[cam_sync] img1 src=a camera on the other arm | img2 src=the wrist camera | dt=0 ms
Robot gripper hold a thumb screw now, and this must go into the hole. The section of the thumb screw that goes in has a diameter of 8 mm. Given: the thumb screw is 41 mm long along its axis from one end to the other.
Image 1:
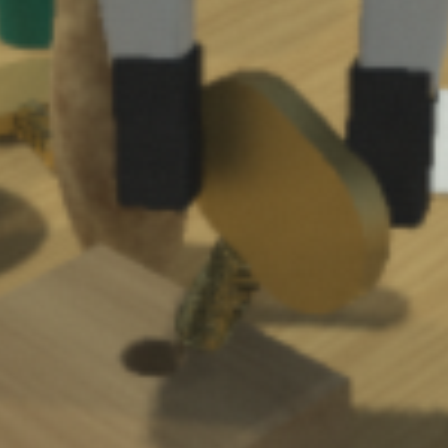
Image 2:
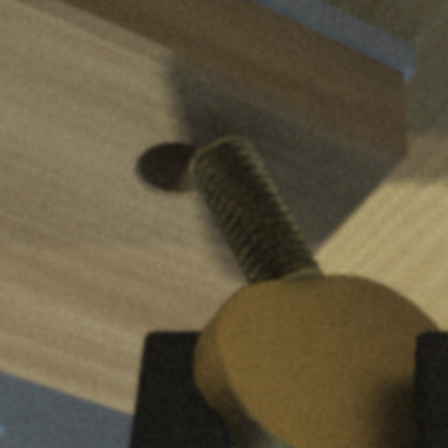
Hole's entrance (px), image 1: [154, 355]
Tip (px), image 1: [199, 329]
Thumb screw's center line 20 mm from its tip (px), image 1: [251, 241]
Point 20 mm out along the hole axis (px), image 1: [142, 230]
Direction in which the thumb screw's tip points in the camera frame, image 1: [-0.27, 0.52, 0.81]
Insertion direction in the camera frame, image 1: [0.10, 0.79, 0.61]
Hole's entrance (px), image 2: [176, 170]
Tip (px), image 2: [220, 156]
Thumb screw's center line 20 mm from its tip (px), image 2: [296, 299]
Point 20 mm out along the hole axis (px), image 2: [163, 307]
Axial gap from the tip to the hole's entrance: 1.9 mm
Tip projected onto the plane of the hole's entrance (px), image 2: [220, 144]
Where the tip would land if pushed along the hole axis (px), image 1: [200, 340]

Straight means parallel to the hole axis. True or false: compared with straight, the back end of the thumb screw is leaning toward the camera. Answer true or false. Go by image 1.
true

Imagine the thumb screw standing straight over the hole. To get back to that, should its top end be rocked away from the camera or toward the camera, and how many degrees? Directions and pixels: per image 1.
Away from the camera, 20 degrees.

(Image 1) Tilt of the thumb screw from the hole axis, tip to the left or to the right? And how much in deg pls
21° left

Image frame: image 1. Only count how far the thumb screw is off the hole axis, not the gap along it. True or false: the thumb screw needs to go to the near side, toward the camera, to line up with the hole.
True

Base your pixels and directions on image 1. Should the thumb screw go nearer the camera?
Yes

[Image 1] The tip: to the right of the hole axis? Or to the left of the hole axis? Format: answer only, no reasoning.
Right
